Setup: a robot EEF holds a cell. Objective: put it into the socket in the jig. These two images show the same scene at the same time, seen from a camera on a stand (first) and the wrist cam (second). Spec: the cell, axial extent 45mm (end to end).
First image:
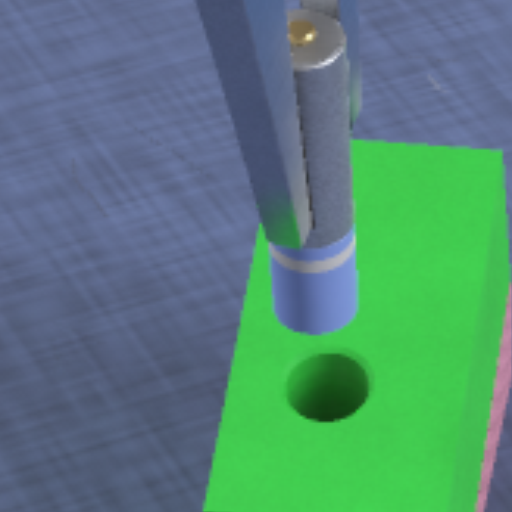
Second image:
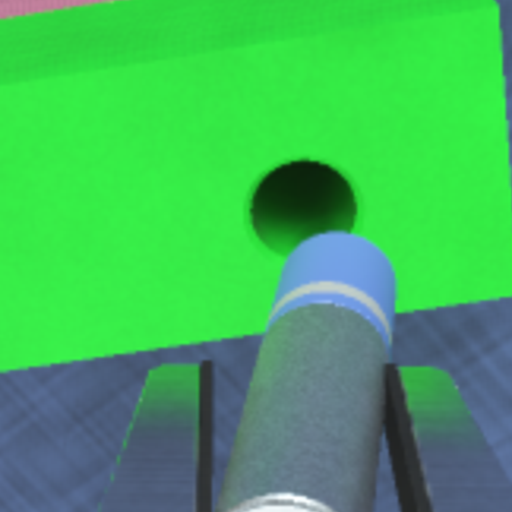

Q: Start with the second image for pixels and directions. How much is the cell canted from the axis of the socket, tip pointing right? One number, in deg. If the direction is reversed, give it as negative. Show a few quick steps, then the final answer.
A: Tip at [338, 285]
30 mm back along its center line: [305, 455]
If it were straight, that would be at [368, 456]
The difference has a component of 62.0 px left
At about 13.94 px/mm, that's 62.0 / 13.94 = 4.4 mm
Its rear end leans asin(4.4 / 30) = 8° that way, so its tip points right
So: 8
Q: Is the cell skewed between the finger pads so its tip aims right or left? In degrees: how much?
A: Right, 9°
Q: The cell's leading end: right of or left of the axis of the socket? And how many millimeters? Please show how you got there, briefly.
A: Tip at [338, 285], socket at [303, 213]
Gap along the axis ≈ 19.7 mm
Pushed straight in, it lands at [324, 205]
Its miss has a component of 21.4 px right
Scale that way ≈ 9.86 px/mm
Offset = 21.4 / 9.86 = 2.2 mm
So: Right, 2.2 mm
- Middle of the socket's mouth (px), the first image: [326, 384]
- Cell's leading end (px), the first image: [315, 306]
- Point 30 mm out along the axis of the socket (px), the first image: [307, 242]
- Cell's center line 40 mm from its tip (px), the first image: [301, 63]
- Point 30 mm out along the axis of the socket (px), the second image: [322, 344]
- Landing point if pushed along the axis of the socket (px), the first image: [328, 398]
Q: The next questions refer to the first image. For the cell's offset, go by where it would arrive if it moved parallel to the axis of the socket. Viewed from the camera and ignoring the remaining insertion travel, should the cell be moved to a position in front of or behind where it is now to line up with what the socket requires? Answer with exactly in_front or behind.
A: behind
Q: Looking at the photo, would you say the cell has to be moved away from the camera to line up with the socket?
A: Yes
